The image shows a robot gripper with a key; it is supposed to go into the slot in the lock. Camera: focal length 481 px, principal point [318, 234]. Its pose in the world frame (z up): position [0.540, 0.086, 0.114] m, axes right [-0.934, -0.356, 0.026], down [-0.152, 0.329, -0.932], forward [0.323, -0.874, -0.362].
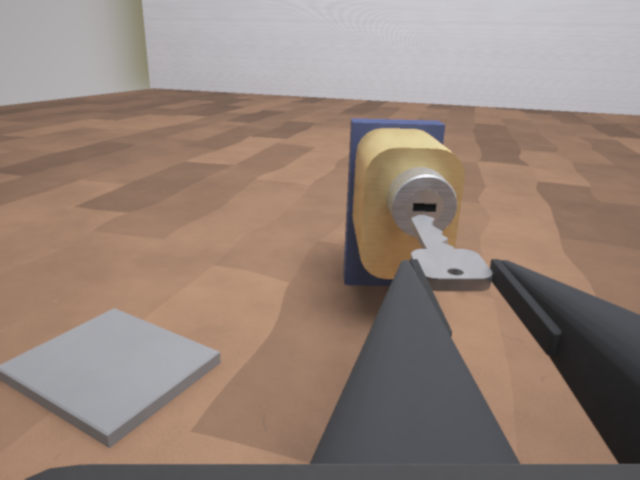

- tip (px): [421, 218]
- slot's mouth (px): [424, 207]
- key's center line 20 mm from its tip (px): [433, 241]
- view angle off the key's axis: 22°
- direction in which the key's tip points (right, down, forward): [0.01, -0.36, 0.93]
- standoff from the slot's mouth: 13 mm
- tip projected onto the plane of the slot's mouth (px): [413, 206]

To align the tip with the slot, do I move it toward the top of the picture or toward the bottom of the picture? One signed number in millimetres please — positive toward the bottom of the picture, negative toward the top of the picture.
0

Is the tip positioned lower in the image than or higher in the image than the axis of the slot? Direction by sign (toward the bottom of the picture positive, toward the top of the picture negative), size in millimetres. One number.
0

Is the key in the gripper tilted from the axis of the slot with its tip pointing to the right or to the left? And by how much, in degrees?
right, 1°

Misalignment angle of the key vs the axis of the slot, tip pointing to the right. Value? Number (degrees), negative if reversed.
1

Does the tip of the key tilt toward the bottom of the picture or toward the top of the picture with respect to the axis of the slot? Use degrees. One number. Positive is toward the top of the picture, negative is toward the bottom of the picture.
0

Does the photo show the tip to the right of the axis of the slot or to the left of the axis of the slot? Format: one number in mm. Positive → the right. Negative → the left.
-4

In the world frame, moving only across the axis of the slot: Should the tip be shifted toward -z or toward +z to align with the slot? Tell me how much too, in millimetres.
0 mm

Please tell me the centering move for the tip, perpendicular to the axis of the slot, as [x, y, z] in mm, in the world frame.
[-3.6, -1.4, -0.2]

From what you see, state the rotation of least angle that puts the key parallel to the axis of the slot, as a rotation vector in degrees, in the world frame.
[0, 0, 1]

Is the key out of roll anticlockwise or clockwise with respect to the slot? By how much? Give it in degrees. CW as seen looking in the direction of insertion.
anticlockwise, 2°

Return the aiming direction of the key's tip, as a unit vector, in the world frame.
[0.34, -0.94, 0.00]
